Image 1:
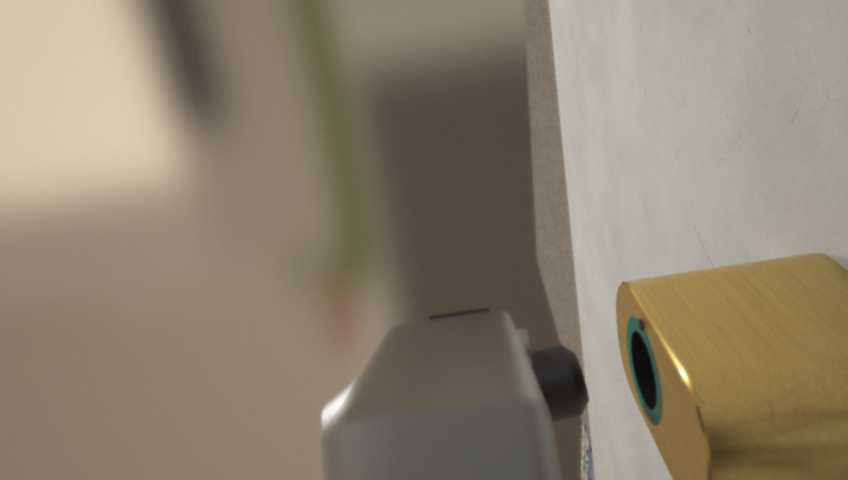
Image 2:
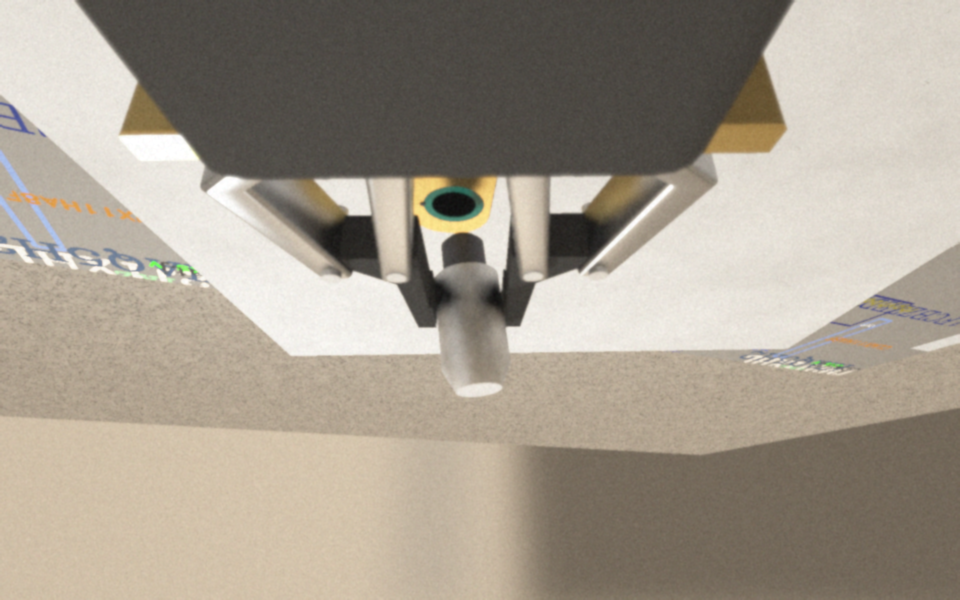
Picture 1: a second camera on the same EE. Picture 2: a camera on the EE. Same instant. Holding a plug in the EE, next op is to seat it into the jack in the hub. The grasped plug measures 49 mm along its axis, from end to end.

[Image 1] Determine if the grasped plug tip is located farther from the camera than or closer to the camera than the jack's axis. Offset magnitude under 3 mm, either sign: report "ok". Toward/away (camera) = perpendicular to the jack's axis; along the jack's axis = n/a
Farther
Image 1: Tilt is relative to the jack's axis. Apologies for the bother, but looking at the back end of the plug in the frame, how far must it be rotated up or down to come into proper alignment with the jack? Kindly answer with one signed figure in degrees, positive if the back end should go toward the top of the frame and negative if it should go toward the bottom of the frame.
+6°
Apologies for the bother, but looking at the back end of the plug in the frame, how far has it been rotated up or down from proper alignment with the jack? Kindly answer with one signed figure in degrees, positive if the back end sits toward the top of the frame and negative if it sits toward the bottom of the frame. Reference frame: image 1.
-6°
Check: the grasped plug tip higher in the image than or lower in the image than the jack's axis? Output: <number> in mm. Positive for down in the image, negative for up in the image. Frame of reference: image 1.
-0.3
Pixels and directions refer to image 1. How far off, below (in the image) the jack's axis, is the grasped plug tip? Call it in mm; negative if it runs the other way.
-0.3
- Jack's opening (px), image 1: (643, 369)
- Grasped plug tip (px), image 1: (580, 376)
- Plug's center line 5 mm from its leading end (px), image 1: (554, 383)
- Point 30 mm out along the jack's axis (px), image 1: (478, 393)
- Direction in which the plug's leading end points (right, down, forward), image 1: [0.96, -0.26, -0.08]
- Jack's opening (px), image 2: (453, 205)
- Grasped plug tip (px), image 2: (461, 240)
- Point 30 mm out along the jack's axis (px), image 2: (452, 290)
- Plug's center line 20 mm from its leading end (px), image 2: (468, 296)
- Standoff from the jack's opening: 10.4 mm
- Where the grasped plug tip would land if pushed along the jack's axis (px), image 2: (461, 212)
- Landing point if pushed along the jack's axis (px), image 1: (636, 368)
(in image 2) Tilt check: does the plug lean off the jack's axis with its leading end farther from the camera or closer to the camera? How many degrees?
2° farther
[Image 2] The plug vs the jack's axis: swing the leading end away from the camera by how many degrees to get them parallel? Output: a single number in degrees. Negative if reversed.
-2
